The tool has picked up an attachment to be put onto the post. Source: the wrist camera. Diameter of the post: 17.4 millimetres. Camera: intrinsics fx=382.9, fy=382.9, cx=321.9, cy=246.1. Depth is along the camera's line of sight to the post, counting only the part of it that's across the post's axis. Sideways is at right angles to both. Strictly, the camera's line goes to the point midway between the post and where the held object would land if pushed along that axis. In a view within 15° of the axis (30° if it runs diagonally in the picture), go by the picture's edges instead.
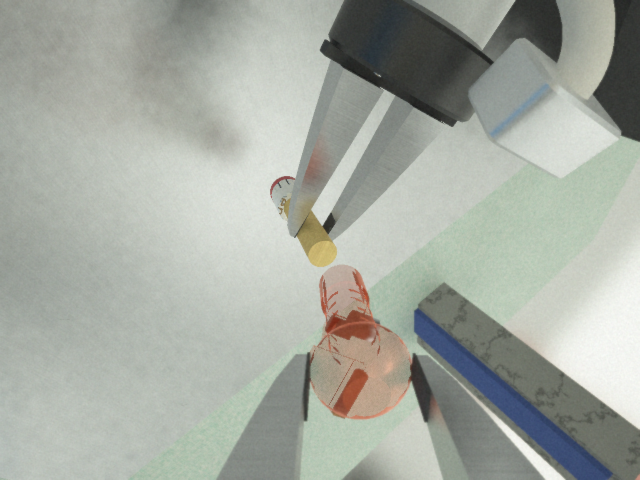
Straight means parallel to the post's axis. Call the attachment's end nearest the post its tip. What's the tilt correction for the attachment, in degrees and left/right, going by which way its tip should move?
8° left
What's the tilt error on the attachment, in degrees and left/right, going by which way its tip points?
8° right
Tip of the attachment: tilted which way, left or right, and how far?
8° to the right
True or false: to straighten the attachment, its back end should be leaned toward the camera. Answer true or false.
false
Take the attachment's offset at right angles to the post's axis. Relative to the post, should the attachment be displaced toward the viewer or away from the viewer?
Toward the viewer
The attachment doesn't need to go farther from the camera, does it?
No, it doesn't.
